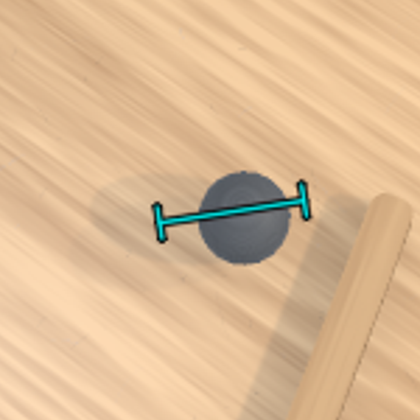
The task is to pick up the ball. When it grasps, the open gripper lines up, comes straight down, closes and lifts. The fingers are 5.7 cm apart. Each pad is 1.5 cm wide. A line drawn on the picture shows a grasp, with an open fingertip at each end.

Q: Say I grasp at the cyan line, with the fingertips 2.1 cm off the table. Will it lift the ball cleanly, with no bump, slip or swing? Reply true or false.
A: true
